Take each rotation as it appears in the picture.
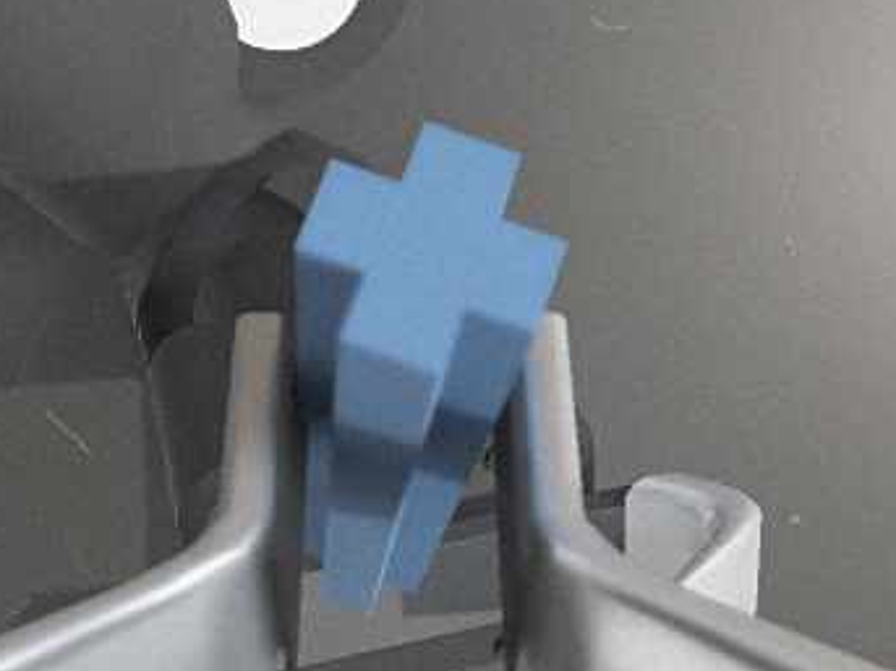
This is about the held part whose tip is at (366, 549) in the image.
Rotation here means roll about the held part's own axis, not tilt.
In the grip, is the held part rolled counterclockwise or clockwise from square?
clockwise
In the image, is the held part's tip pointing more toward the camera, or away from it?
away
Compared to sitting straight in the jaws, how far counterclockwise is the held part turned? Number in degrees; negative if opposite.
-19.8
